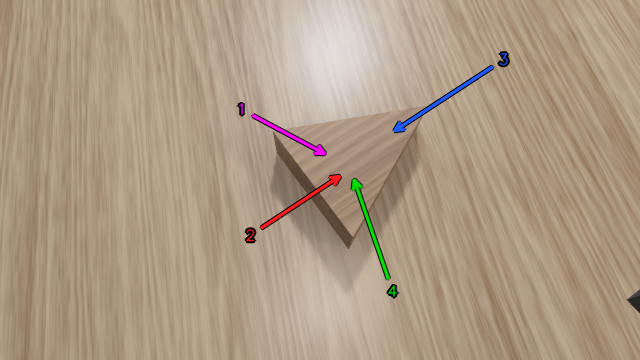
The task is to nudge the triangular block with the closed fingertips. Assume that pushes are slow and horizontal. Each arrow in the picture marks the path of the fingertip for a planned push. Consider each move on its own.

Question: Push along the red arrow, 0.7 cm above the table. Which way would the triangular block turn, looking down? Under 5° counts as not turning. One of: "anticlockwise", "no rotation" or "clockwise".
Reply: no rotation

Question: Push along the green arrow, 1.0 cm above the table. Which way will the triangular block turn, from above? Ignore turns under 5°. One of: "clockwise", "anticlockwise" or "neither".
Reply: clockwise

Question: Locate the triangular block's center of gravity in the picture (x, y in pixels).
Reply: (349, 165)
